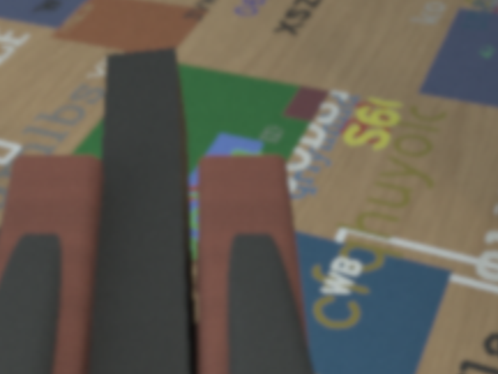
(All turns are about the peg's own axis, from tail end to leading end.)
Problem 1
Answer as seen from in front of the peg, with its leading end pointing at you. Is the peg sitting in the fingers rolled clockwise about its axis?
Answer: Yes
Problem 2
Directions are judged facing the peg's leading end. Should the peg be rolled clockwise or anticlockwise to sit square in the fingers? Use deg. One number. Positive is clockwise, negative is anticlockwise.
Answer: -6
